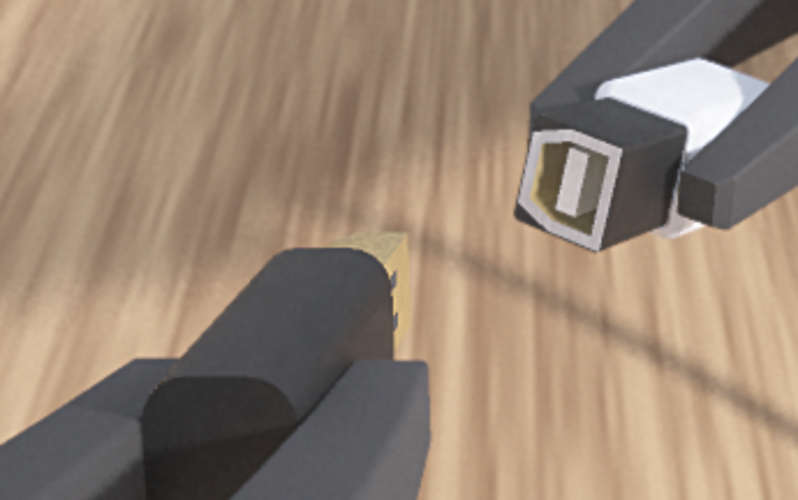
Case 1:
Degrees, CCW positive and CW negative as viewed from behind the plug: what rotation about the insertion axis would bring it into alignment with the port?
-14°
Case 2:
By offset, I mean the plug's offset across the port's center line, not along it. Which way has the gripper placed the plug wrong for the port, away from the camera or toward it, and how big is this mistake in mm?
Away from the camera, 2 mm.
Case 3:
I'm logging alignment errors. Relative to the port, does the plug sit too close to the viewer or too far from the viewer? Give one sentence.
It sits too far from the viewer.
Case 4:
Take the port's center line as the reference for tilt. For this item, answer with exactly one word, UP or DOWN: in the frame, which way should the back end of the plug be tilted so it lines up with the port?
UP
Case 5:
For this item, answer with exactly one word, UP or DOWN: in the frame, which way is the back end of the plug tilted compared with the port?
DOWN
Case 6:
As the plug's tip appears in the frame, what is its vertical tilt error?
Tip tilted up
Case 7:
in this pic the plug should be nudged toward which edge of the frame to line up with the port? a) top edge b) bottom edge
a
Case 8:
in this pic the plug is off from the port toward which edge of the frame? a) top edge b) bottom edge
b
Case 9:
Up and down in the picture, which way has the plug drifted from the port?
Down
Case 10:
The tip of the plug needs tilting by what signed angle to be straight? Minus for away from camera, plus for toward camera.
+20°
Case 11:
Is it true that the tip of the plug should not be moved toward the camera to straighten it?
No
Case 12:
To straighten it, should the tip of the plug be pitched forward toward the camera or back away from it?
The tip should be pitched forward toward the camera.
